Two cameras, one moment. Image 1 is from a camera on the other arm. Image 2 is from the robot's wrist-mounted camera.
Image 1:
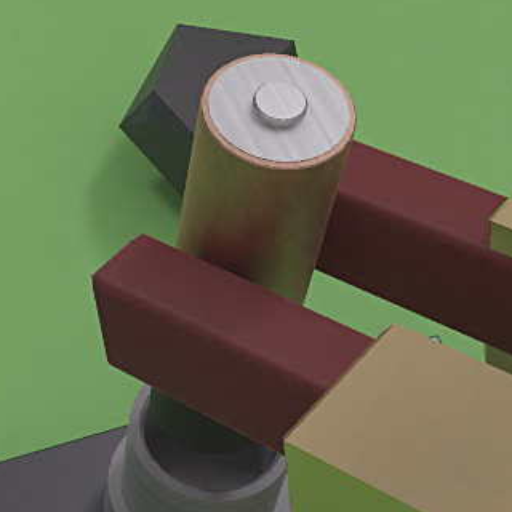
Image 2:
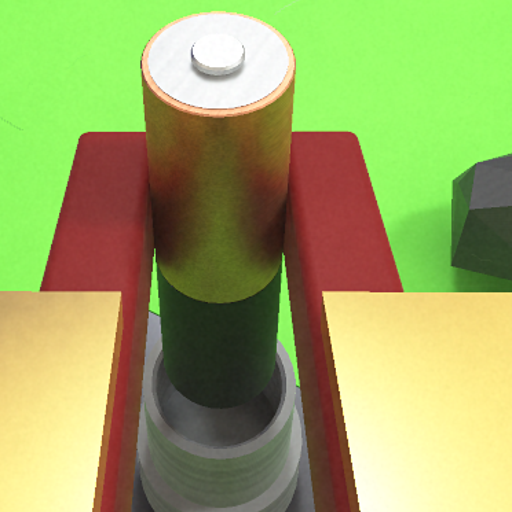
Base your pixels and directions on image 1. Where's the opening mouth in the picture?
(211, 428)
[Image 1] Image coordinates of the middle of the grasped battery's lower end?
(210, 403)
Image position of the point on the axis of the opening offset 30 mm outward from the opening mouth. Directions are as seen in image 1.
(238, 314)
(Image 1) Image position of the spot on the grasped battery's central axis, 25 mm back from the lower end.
(232, 306)
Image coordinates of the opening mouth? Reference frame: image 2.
(219, 380)
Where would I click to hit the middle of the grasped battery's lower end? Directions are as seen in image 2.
(219, 354)
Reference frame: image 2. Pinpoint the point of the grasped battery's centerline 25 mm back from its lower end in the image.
(218, 262)
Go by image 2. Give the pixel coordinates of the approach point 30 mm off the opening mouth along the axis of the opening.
(219, 272)
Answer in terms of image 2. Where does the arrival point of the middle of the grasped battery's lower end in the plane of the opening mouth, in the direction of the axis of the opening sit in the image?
(219, 373)
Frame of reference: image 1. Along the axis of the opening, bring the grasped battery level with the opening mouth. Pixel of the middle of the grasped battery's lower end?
(205, 423)
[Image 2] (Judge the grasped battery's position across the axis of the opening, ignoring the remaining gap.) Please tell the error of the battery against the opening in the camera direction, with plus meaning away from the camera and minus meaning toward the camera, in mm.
+1 mm
